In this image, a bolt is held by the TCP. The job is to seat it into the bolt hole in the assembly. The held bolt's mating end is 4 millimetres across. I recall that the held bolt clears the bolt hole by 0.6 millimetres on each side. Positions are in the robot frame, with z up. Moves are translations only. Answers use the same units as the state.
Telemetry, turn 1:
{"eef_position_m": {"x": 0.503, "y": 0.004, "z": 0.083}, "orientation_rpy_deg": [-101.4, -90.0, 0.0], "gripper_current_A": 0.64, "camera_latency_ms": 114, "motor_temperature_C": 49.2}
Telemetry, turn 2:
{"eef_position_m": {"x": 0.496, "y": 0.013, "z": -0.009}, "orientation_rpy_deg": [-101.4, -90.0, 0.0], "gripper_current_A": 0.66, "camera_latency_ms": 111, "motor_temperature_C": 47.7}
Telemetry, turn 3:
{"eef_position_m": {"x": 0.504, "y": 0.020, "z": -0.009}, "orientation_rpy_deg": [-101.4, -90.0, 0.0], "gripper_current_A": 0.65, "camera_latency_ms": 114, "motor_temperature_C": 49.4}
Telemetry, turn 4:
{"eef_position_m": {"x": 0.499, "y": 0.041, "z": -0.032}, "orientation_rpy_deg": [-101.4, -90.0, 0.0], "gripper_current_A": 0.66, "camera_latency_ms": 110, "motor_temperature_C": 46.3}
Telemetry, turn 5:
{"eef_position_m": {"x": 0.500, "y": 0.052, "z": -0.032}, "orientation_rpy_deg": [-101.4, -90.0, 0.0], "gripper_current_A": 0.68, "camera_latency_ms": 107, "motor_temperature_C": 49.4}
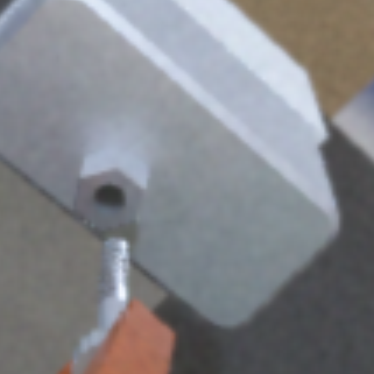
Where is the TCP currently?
{"x": 0.500, "y": 0.052, "z": -0.032}
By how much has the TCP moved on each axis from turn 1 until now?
{"x": -0.003, "y": 0.048, "z": -0.115}
